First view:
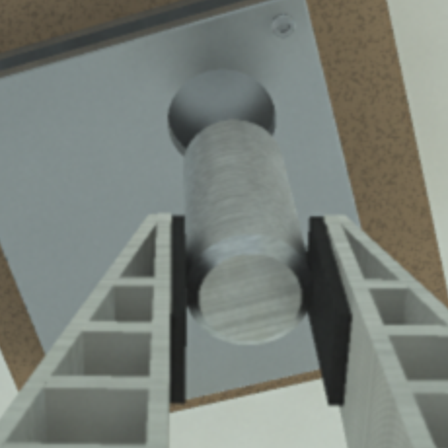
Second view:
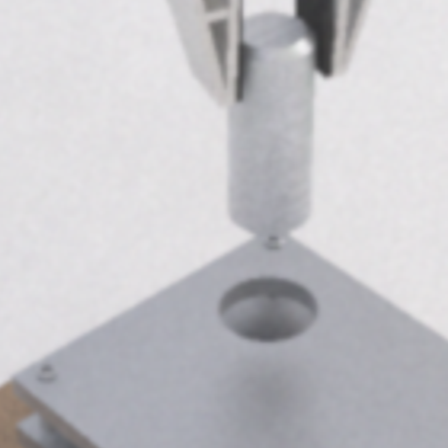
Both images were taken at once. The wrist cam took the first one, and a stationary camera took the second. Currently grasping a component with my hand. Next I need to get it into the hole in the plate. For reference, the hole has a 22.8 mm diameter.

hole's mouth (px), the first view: x=221, y=121
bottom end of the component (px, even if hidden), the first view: x=232, y=162
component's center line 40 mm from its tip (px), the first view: x=246, y=269
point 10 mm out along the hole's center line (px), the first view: x=223, y=139
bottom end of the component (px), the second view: x=269, y=216
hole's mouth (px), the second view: x=268, y=308
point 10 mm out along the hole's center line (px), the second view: x=268, y=275
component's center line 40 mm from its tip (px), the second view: x=270, y=64
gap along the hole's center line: 25.1 mm
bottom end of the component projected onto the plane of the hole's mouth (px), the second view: x=268, y=303
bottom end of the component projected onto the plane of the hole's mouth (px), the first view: x=226, y=114

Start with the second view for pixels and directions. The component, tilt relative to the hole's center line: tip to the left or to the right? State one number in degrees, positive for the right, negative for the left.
0

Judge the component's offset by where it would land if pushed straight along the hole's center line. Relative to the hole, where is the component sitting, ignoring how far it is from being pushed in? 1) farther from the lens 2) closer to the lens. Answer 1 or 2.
1

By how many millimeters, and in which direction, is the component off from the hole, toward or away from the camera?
1.8 mm away from the camera

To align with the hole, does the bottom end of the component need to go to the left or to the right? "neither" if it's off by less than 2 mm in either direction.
neither

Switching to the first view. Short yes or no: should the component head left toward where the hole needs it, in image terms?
Yes

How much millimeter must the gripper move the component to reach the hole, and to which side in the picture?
1.2 mm to the left
